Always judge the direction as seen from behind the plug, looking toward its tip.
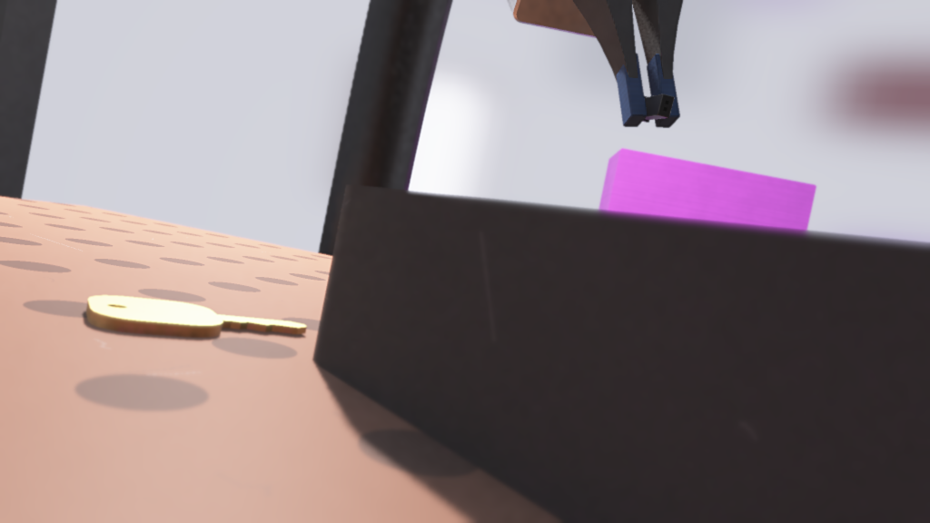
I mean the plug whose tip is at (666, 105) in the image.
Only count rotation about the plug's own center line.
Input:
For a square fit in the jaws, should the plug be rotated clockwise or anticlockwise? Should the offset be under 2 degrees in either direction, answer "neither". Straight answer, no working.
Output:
Clockwise

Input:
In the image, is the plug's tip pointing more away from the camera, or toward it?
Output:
Toward

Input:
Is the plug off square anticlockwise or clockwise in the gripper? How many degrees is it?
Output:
Anticlockwise, 12 degrees
